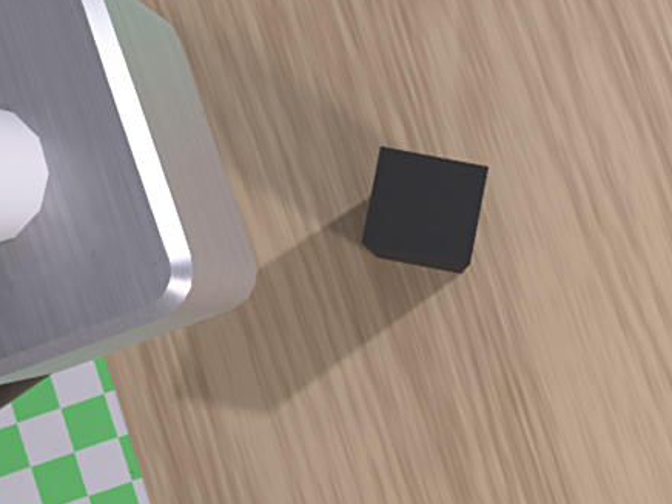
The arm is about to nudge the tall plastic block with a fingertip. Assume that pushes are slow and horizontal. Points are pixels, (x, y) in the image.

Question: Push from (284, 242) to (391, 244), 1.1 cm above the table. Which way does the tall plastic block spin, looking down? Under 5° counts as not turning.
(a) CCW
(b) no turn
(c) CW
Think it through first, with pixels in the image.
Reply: In the image, it goes mostly right.
The center of mass is at (425, 217). Projected to the push's height, it's at (426, 225).
The push's line passes below the center of mass.
Pushing right, below the center of mass, turns it counterclockwise.
Answer: a
